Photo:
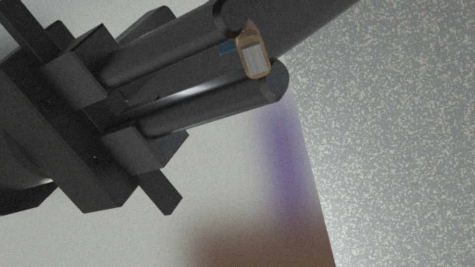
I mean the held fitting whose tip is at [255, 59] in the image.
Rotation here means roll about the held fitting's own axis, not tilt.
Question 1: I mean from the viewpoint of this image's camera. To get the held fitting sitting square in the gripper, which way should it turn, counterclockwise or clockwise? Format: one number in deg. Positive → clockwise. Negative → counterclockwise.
-15
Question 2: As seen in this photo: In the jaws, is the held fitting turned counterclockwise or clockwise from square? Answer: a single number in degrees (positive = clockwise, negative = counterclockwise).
15
